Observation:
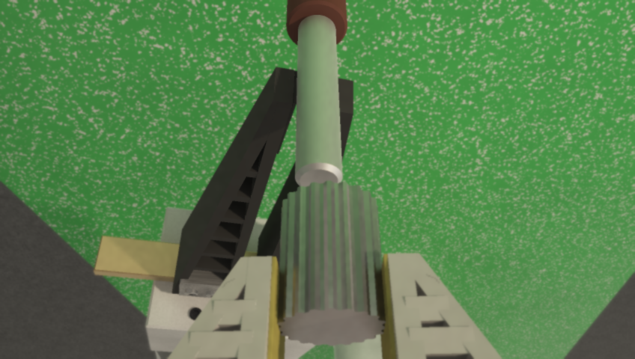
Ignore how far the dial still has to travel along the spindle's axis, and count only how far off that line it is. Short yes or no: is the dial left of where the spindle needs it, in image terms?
No

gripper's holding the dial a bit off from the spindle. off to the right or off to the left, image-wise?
to the right

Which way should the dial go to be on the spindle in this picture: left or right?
left

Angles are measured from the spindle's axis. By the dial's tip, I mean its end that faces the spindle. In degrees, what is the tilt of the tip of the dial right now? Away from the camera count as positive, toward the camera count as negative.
-2°

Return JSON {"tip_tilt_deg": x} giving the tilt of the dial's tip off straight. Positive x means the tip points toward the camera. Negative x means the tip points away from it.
{"tip_tilt_deg": 2}
